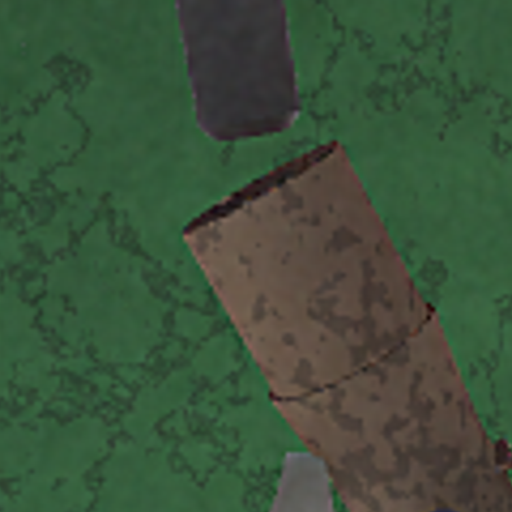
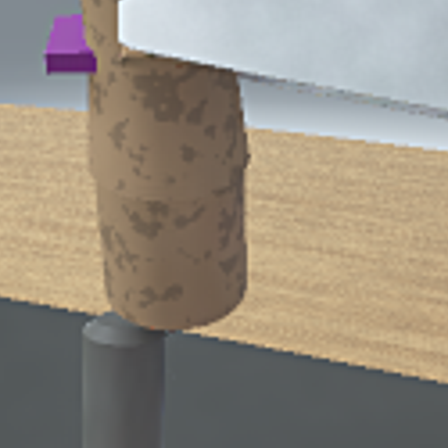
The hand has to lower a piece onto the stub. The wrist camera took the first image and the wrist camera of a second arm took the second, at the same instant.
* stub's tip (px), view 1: (253, 135)
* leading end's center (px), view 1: (258, 186)
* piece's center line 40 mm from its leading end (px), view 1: (423, 482)
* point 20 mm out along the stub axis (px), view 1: (282, 304)
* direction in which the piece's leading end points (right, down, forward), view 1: [-0.48, -0.83, -0.29]
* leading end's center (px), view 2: (176, 287)
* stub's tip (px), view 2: (124, 319)
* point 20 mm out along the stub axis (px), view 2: (124, 182)
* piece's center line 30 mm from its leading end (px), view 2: (164, 100)
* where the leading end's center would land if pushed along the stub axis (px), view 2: (175, 321)
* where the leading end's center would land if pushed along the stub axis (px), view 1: (250, 139)
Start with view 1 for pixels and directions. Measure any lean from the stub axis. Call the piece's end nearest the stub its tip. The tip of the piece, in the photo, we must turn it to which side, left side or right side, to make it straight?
right
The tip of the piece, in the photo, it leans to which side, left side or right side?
left
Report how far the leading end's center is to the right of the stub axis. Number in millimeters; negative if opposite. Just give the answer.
-0.3
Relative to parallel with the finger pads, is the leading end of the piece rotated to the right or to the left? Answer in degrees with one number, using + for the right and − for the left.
-30
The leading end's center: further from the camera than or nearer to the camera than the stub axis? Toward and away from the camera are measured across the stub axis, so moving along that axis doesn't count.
nearer
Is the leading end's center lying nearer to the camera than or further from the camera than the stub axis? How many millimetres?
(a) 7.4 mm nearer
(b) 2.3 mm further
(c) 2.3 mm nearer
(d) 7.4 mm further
a
